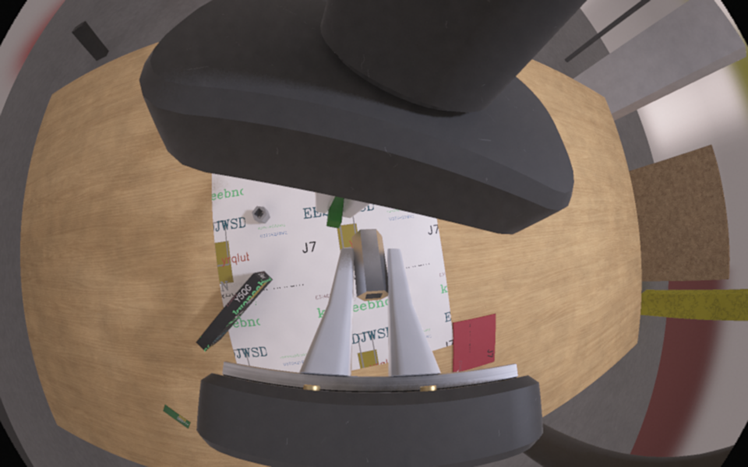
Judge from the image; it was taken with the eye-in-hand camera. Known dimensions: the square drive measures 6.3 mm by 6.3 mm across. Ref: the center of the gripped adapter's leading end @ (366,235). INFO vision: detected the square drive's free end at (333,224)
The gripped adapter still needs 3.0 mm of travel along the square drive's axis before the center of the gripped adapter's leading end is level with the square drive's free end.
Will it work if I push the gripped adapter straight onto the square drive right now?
Not yet. Swing the gripped adapter's tail end 7° to the left and 2° further from the camera, pivoting on its leading end. Turn it 13° clockwise, as seen from its tail end. Shift the gripped adapter 15.5 mm to the left and 3.1 mm nearer to the camera. Then slide it straight on.

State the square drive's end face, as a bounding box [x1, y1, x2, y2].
[327, 220, 340, 228]

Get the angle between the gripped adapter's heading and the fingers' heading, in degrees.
7°

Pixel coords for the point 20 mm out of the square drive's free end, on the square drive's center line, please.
(329,264)

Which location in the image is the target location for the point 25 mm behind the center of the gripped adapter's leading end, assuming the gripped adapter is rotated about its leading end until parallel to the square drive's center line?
(365,287)

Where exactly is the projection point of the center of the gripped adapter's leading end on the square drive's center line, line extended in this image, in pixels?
(333,230)

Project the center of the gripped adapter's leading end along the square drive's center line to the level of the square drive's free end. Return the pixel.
(367,230)

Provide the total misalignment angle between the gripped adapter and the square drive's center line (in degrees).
7°
